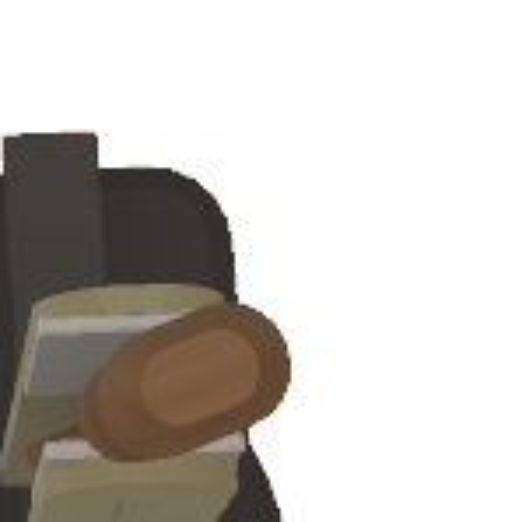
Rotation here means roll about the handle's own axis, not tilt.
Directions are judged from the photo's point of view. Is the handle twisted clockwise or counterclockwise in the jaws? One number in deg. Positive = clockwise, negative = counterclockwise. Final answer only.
-19
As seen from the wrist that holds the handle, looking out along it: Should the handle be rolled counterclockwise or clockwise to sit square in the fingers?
Counterclockwise
